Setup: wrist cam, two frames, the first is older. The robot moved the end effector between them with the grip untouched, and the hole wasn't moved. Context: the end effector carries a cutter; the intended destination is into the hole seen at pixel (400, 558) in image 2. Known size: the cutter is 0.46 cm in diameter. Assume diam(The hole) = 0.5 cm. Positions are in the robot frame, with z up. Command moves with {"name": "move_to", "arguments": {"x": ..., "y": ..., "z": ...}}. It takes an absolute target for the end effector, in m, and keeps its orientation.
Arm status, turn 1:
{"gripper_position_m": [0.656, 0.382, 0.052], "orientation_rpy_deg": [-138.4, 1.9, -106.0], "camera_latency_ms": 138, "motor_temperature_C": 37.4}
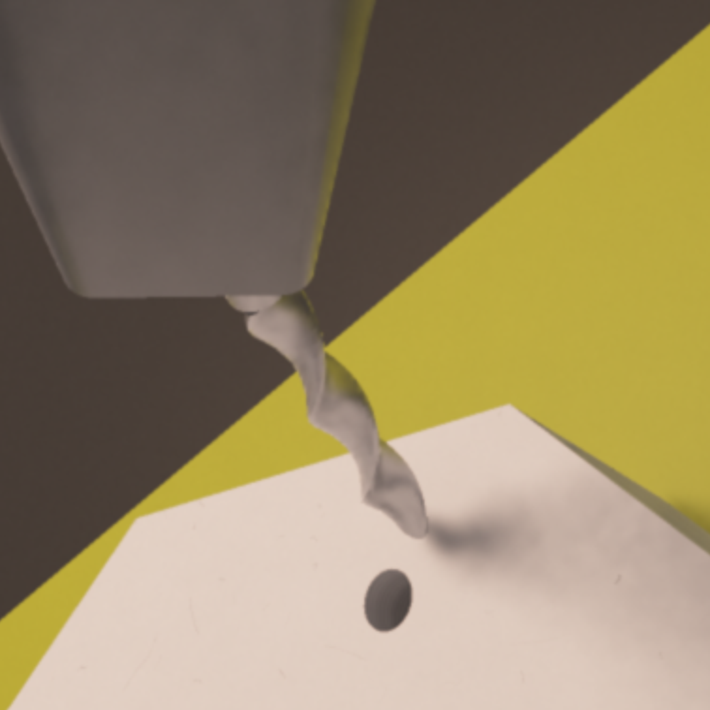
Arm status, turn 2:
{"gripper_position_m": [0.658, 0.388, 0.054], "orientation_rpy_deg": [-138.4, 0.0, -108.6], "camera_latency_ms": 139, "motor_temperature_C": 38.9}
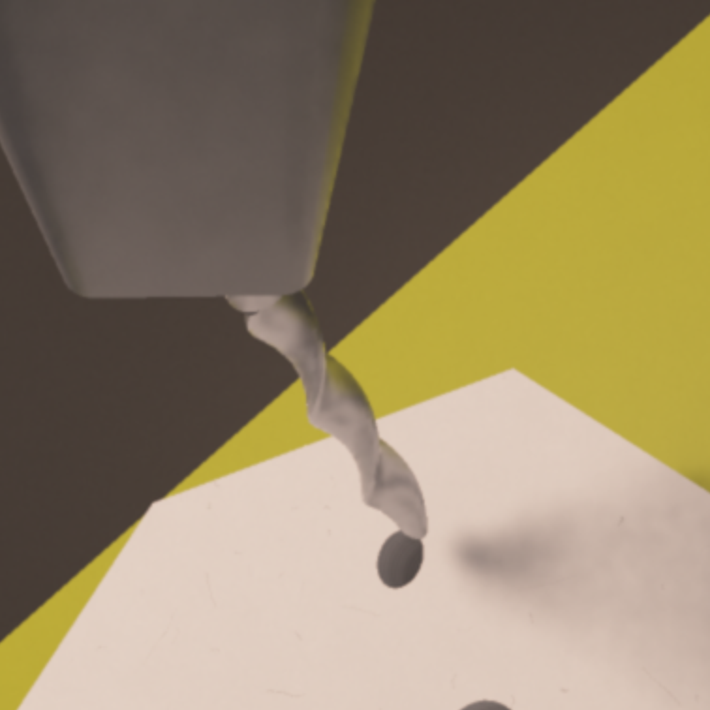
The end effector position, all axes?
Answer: [0.658, 0.388, 0.054]
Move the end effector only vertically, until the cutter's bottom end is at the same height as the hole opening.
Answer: {"name": "move_to", "arguments": {"x": 0.658, "y": 0.388, "z": 0.049}}
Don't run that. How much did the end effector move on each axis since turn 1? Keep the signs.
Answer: [0.002, 0.006, 0.002]
